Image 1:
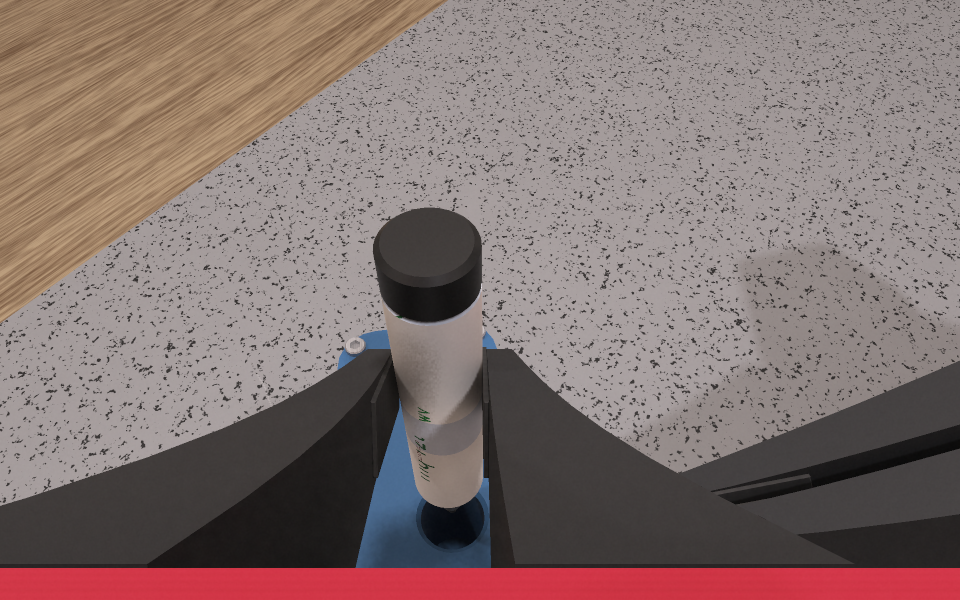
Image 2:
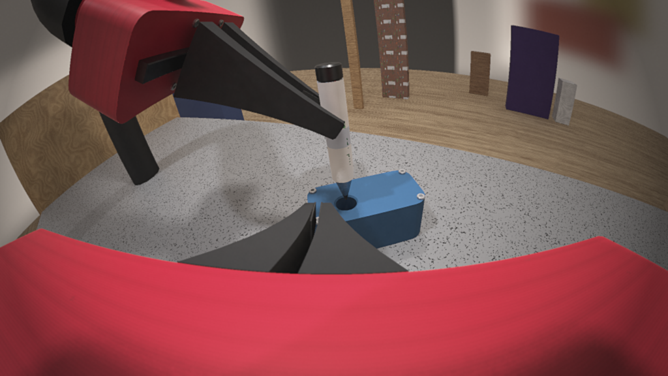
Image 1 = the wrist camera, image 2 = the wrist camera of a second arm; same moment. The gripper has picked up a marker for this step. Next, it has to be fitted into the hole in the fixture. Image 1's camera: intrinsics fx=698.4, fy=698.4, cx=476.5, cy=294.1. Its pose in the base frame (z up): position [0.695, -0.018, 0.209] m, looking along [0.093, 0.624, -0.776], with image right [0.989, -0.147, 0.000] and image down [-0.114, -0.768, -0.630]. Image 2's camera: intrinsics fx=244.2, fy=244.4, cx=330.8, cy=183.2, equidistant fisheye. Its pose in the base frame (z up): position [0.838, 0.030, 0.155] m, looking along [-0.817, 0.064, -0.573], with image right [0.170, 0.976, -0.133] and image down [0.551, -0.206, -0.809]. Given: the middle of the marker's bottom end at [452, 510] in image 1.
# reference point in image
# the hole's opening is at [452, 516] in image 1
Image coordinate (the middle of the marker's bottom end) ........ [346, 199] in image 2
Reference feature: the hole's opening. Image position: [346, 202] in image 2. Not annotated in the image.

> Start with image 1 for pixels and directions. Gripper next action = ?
It's lined up and straight, so guide it straight in.
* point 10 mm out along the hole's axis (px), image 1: [451, 499]
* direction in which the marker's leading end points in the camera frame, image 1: [0.01, 0.63, 0.78]
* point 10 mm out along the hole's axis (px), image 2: [344, 191]
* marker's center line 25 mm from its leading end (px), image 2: [342, 170]
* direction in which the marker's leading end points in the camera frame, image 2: [0.13, 0.81, 0.56]
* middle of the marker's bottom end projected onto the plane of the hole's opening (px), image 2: [346, 202]
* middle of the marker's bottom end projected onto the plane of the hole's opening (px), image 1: [452, 514]
